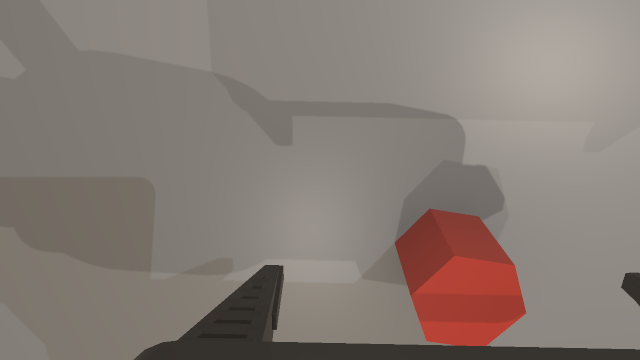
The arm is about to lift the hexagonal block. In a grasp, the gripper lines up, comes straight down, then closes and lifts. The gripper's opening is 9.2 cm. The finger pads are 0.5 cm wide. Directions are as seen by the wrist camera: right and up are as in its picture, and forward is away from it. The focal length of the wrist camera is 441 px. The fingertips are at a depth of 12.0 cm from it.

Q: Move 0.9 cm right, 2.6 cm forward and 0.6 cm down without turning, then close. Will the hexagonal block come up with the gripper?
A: Yes

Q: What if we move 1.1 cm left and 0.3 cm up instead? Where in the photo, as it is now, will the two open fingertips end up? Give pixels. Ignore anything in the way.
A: (244, 263) and (583, 270)

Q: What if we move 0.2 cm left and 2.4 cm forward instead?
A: (283, 257) and (565, 263)
